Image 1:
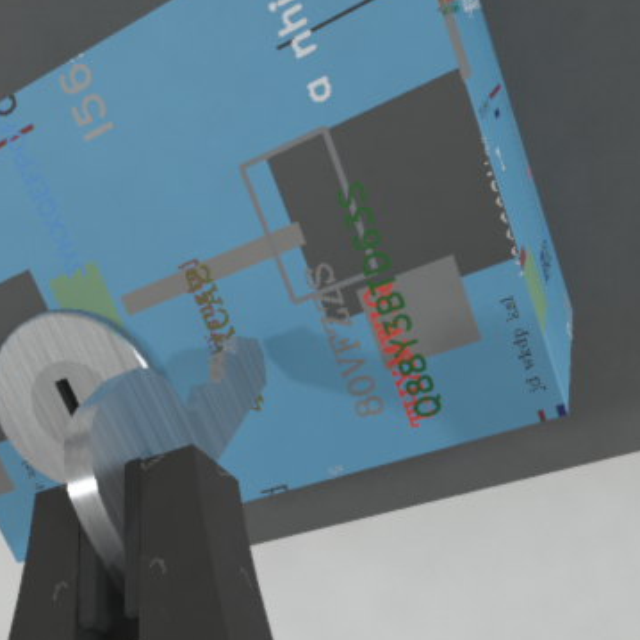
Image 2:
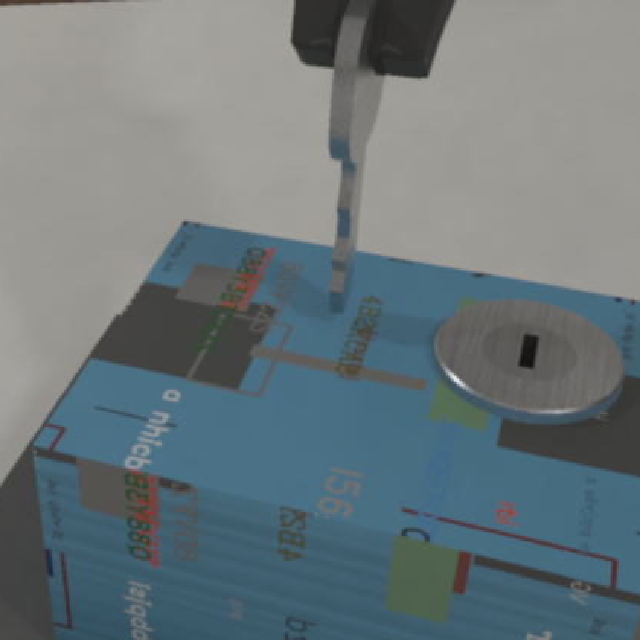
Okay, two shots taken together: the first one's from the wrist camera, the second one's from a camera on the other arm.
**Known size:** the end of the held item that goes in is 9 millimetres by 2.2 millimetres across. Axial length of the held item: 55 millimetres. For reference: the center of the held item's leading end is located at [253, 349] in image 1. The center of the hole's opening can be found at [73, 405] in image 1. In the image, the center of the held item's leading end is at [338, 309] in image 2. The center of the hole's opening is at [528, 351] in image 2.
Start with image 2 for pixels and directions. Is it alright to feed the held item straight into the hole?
Not yet. Tilt the held item's rear end 3° toward the viewer, pivoting on its leading end. Shift the held item 31.8 mm to the right and 4.0 mm toward the viewer. Then guide it straight in.
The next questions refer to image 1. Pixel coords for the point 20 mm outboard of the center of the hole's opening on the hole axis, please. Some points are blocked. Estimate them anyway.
[13, 455]
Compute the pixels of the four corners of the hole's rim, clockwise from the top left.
[54, 382], [66, 377], [91, 429], [79, 433]
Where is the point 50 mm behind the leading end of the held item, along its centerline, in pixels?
[129, 524]
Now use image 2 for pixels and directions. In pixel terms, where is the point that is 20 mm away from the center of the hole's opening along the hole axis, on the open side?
[550, 248]
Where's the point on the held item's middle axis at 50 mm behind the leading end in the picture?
[365, 26]
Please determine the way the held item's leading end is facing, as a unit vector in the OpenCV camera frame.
[0.00, 0.84, 0.54]
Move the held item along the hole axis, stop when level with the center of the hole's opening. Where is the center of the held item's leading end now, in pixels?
[338, 310]
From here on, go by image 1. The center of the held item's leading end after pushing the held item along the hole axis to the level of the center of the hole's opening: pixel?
[253, 348]
